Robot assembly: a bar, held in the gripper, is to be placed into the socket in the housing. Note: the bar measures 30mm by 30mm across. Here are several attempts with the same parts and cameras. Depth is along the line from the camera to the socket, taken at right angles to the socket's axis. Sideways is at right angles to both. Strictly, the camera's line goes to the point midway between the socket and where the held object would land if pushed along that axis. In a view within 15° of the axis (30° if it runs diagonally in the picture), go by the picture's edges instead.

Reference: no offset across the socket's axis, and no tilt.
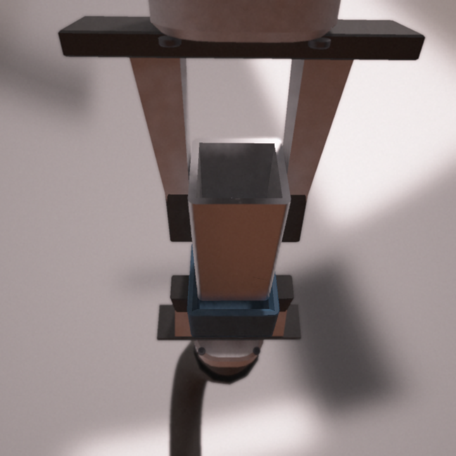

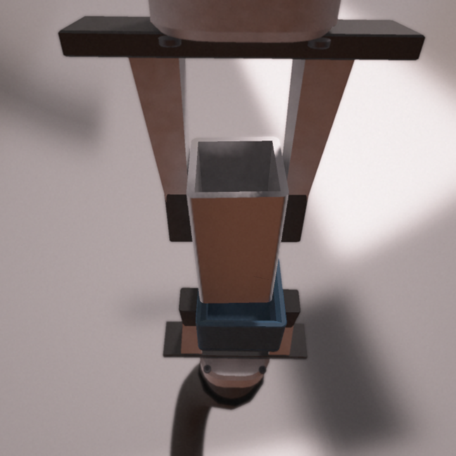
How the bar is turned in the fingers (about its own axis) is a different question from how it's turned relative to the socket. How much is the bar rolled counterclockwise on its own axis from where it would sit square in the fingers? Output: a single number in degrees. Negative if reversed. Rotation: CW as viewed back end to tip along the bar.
0

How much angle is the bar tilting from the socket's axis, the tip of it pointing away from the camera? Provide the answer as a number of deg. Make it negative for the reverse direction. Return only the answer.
2

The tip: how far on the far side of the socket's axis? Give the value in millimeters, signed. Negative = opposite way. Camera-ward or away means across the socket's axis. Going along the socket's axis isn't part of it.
0.1

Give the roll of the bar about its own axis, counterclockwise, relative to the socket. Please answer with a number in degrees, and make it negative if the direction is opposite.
1

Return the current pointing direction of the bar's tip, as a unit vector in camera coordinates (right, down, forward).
[0.01, 0.67, 0.75]

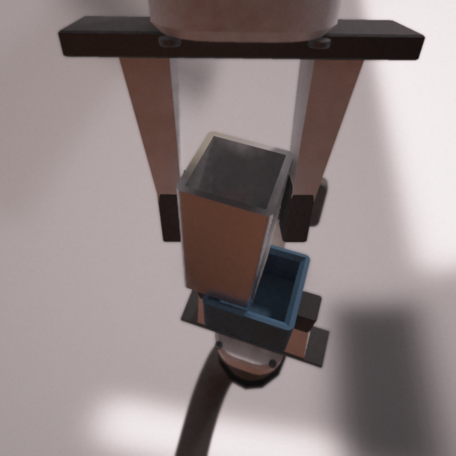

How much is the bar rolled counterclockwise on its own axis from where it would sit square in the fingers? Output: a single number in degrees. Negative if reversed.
-19

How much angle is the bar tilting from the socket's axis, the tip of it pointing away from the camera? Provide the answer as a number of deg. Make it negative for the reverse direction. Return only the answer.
1

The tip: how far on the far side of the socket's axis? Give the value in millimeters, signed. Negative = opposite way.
2.5

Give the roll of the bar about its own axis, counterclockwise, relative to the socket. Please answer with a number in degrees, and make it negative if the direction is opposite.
0

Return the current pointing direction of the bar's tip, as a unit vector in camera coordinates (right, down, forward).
[-0.06, 0.61, 0.79]

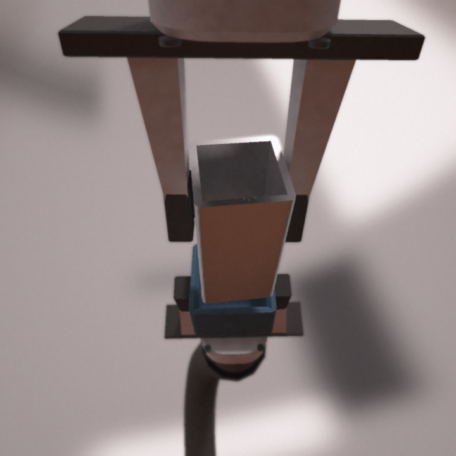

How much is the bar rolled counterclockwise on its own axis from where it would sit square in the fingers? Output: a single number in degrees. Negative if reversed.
6

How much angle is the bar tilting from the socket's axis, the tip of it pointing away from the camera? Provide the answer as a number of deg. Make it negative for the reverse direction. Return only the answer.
0

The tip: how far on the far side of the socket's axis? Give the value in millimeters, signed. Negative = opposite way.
-4.3

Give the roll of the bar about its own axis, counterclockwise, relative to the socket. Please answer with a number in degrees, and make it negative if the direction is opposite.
6

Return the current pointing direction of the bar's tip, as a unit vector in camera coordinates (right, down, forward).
[-0.02, 0.62, 0.78]

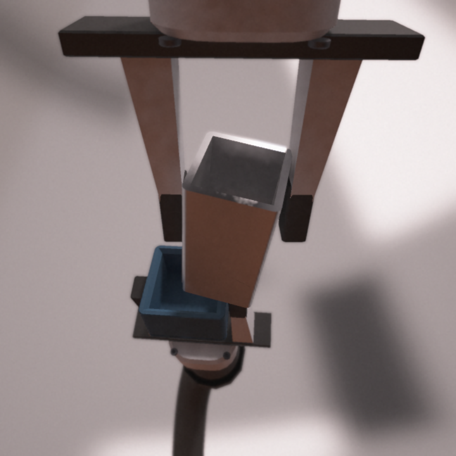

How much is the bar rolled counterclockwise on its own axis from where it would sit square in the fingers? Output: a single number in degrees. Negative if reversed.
-14

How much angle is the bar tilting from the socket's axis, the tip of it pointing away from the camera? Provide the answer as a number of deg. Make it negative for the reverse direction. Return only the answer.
2

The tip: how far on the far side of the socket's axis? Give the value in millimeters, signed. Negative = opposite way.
-6.7

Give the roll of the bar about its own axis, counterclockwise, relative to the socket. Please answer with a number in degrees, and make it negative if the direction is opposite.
-9

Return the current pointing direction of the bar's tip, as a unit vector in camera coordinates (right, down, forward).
[-0.09, 0.63, 0.77]

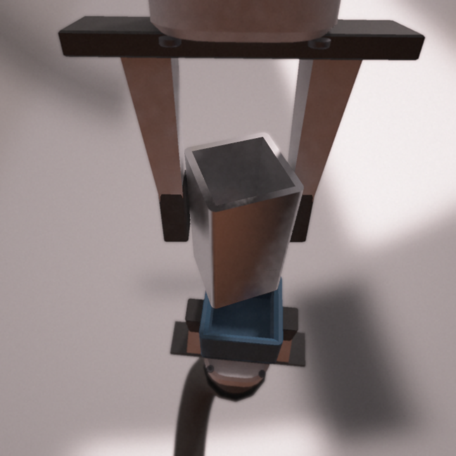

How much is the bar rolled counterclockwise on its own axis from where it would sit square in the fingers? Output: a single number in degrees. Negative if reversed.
19

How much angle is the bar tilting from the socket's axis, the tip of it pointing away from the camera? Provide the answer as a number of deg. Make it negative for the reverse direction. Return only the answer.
1

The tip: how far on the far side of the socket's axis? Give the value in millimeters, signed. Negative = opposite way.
1.6

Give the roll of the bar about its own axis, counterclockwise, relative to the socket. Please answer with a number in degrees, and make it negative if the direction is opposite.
24

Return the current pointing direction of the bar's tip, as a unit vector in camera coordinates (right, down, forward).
[-0.02, 0.63, 0.78]

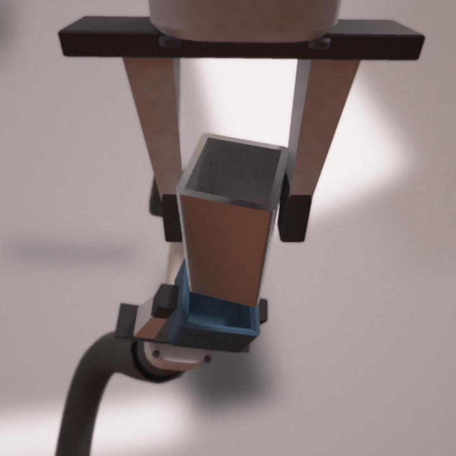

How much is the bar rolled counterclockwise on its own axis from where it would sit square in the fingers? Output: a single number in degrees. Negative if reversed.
-15

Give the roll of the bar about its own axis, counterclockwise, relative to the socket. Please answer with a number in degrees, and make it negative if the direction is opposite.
-15

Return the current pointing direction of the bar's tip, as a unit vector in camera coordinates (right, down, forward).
[-0.02, 0.62, 0.78]
